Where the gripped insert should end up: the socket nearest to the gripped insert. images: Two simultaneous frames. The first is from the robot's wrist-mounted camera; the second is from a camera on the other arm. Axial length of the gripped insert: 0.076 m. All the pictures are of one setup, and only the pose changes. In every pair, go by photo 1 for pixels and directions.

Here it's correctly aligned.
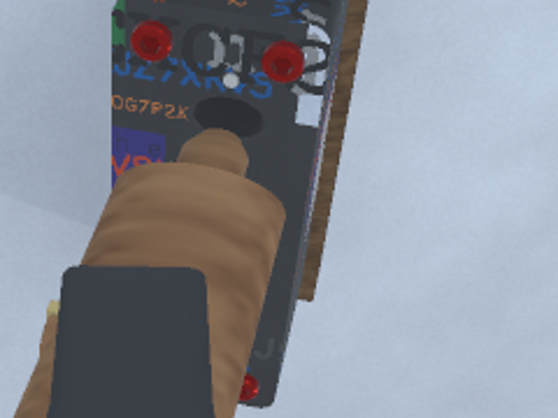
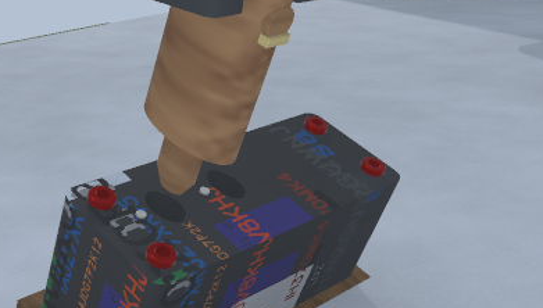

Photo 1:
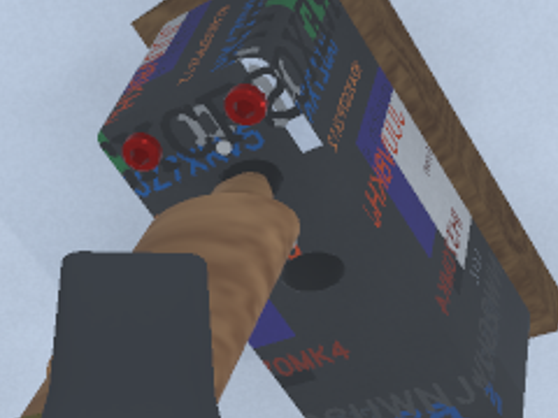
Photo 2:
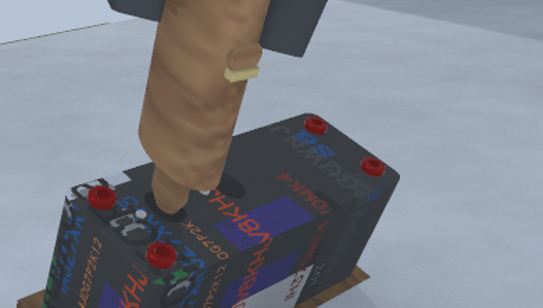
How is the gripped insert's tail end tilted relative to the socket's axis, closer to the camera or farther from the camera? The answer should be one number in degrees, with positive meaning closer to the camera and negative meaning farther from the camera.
3
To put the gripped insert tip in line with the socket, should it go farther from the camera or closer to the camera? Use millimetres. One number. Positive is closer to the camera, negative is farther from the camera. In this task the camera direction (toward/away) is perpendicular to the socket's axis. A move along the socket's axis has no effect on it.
0.1

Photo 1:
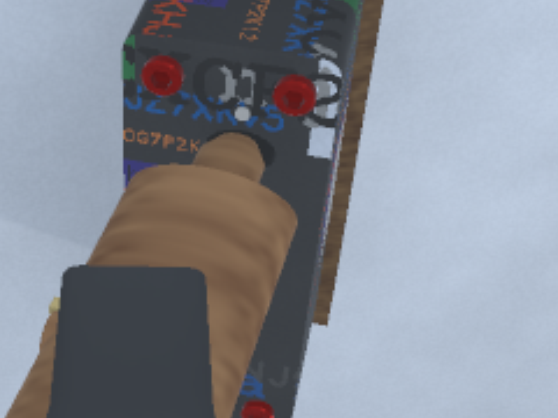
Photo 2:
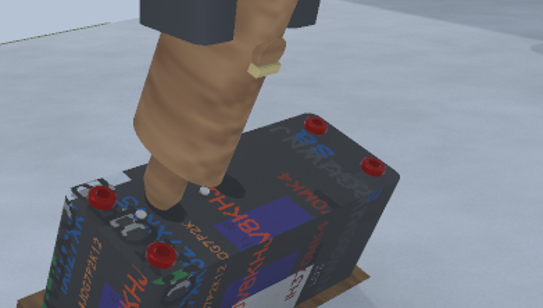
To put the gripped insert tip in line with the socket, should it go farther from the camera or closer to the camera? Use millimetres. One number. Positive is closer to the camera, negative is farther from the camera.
-2.7

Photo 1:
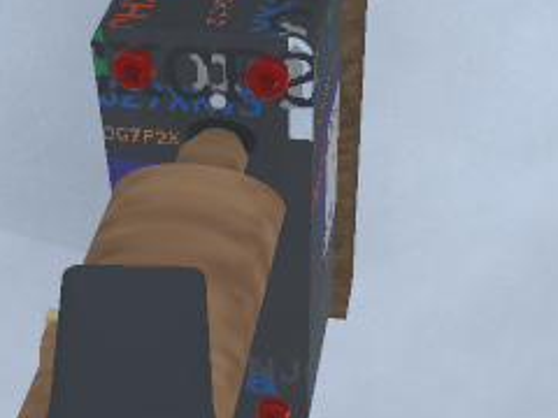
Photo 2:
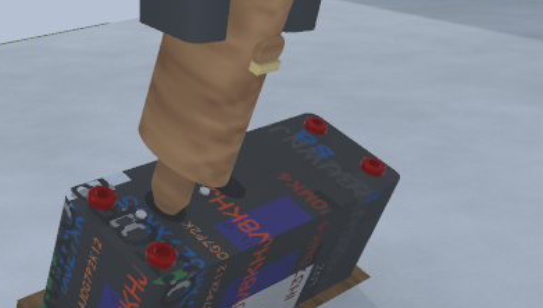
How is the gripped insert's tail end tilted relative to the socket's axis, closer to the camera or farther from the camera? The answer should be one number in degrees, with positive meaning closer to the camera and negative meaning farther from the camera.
0
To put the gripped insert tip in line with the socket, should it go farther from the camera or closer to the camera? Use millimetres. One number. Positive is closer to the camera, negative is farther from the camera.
-0.1
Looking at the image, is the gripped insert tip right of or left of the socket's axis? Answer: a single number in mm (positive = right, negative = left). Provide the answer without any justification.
-0.2

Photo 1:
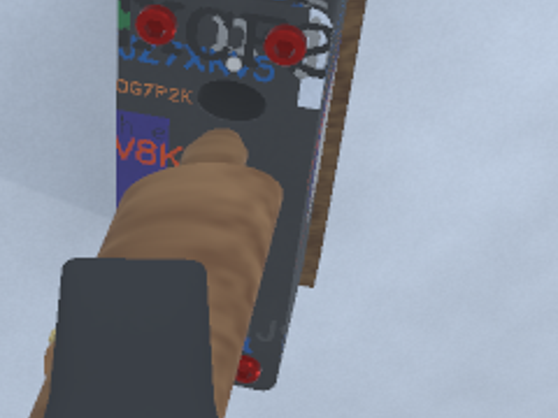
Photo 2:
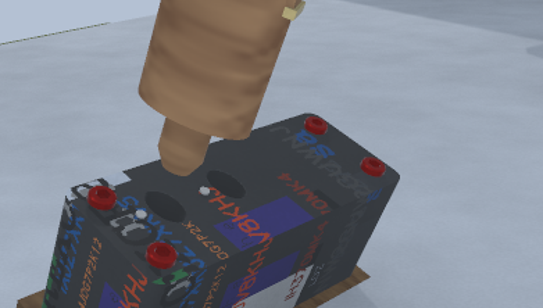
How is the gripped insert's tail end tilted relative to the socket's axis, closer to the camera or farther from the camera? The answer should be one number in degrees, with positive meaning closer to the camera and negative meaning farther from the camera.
0
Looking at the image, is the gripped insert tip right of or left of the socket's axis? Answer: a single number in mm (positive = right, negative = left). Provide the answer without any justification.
0.3

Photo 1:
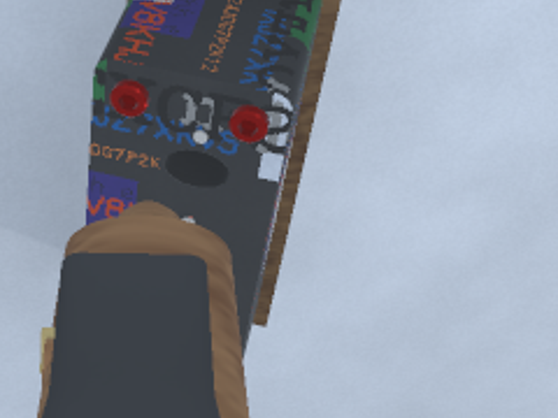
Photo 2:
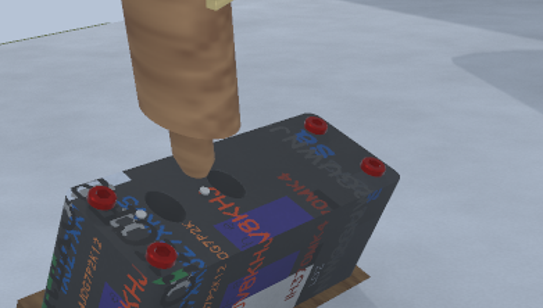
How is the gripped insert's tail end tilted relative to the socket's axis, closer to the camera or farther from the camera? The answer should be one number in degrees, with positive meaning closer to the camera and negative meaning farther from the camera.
19
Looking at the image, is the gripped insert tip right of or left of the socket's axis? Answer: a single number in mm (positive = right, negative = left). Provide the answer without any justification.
-4.2
